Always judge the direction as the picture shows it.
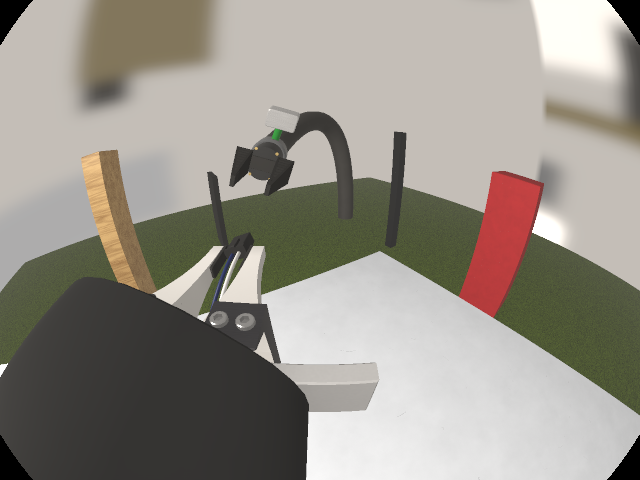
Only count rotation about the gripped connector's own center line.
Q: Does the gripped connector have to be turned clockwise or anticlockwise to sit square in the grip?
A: Clockwise
